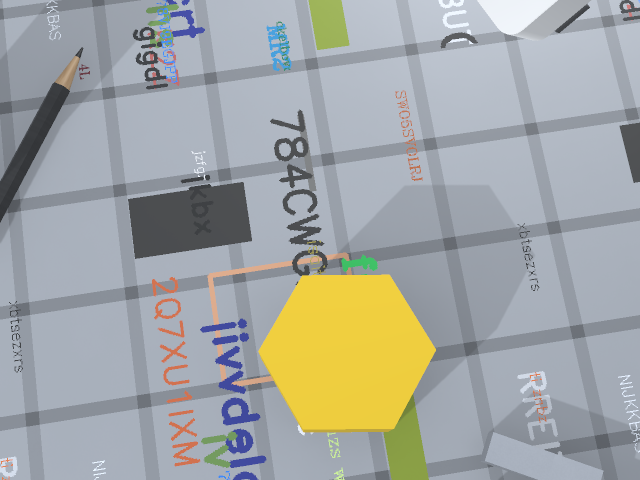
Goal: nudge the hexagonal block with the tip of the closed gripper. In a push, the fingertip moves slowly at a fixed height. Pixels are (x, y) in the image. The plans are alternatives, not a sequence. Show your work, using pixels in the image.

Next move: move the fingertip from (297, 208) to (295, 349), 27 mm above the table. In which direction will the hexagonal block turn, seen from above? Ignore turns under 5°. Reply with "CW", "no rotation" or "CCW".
Center of mass: (345, 354)
Looking along the push, its line passes 25 mm right of the center of mass.
Pushing on the right turns it counterclockwise.
Answer: CCW

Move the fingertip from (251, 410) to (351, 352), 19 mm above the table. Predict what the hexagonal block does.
Center of mass: (345, 354)
Looking along the push, its line passes 1 mm right of the center of mass.
That leaves almost no lever to turn it.
Answer: It slides along with almost no turn.

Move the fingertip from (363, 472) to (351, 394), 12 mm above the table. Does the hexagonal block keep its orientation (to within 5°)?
Center of mass: (345, 354)
The line of the push goes through the center of mass.
That leaves almost no lever to turn it.
Answer: Yes
